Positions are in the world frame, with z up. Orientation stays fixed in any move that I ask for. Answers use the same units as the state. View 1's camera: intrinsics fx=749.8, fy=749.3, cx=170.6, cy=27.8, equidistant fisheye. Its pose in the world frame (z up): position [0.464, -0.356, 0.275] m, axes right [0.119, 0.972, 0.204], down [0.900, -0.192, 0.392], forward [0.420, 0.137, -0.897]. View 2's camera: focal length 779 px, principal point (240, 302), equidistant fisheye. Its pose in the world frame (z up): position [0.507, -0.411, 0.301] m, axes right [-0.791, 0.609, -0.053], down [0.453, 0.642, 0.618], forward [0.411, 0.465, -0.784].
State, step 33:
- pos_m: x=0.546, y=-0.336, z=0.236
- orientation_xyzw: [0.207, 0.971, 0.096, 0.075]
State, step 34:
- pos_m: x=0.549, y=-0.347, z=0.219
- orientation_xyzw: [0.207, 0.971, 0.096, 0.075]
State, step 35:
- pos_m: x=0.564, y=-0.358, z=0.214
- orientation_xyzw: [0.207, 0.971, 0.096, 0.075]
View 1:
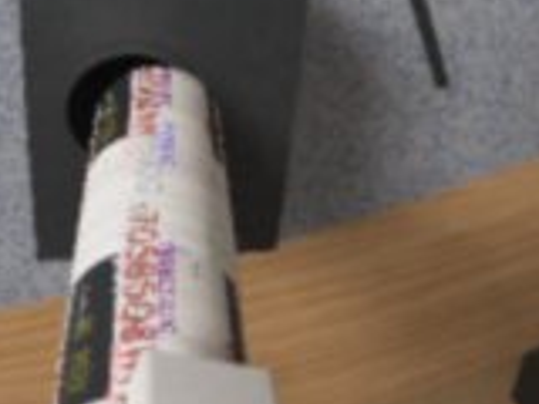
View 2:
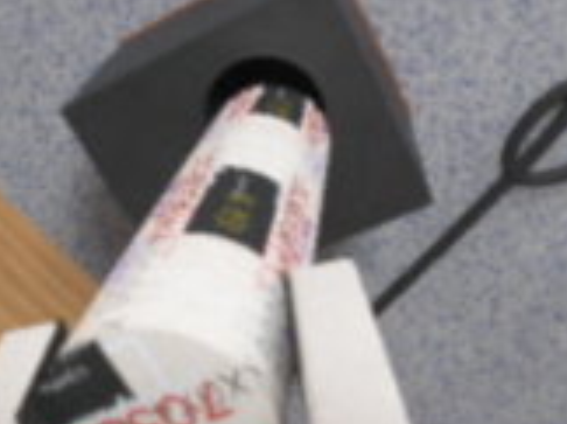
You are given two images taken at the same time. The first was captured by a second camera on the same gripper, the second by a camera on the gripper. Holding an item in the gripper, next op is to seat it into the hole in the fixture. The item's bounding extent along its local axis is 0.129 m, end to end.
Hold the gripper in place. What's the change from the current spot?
x=0.000, y=0.000, z=0.000
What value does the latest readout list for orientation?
[0.207, 0.971, 0.096, 0.075]
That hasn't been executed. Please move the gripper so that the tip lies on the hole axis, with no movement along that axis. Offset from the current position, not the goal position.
x=-0.003, y=-0.007, z=-0.001
